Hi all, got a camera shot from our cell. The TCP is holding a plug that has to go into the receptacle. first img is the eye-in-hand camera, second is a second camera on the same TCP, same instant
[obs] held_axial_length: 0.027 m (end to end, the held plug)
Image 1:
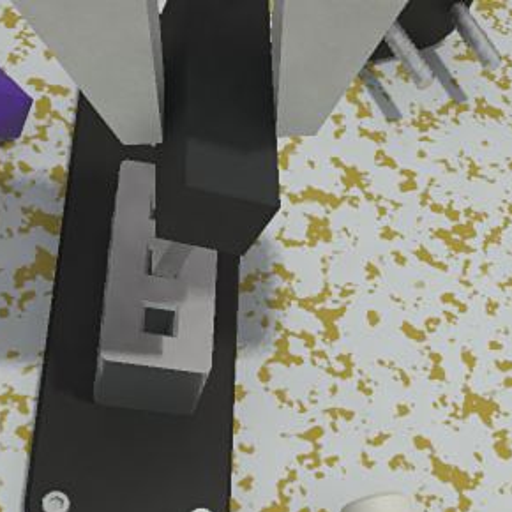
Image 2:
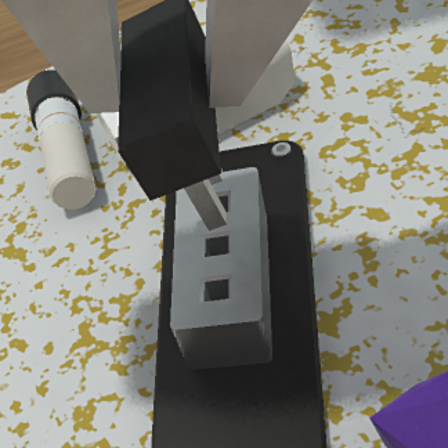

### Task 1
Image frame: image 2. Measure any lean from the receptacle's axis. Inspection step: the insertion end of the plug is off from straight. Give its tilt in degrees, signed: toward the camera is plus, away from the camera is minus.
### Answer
4°

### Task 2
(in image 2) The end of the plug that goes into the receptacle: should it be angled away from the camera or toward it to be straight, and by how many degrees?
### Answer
Away from the camera, 4°

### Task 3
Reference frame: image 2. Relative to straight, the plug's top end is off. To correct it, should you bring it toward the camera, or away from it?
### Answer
toward

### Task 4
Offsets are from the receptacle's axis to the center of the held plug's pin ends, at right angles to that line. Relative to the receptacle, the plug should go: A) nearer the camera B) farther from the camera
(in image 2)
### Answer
A

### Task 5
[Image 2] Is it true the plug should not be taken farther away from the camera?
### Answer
Yes

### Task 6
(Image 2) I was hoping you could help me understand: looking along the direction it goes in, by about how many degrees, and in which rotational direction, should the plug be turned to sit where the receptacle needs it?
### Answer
5° clockwise

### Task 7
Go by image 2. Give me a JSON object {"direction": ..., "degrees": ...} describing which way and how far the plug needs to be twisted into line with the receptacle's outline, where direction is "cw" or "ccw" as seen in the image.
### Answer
{"direction": "cw", "degrees": 5}

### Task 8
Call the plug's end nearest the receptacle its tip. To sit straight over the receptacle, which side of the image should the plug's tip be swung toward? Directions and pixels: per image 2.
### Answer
Left

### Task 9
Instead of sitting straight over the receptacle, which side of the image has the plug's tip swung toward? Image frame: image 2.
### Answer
Right

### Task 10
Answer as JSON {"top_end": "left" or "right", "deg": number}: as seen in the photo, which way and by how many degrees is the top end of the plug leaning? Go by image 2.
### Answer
{"top_end": "left", "deg": 10}

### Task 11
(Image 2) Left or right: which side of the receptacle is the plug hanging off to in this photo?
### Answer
right

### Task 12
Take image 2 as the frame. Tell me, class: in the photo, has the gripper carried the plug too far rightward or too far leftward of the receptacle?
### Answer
It has carried it too far rightward.
